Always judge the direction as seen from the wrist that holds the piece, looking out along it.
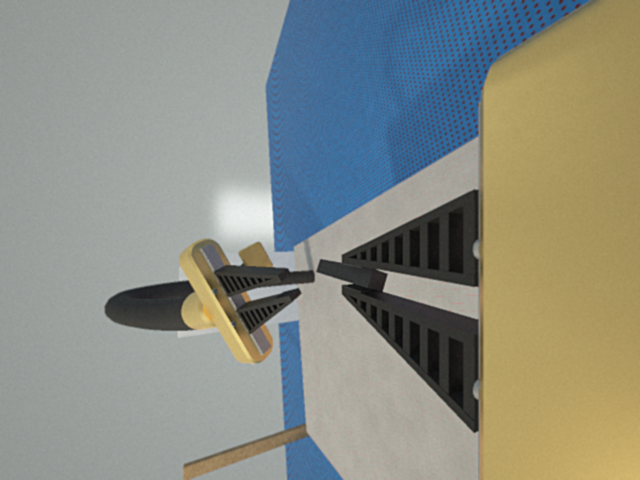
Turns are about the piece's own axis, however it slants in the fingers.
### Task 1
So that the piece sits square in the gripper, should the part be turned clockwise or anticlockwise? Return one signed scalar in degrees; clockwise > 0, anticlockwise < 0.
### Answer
-20
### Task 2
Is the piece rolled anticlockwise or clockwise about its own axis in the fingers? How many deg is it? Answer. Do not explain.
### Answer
Clockwise, 20°
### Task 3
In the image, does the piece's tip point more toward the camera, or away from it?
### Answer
Away
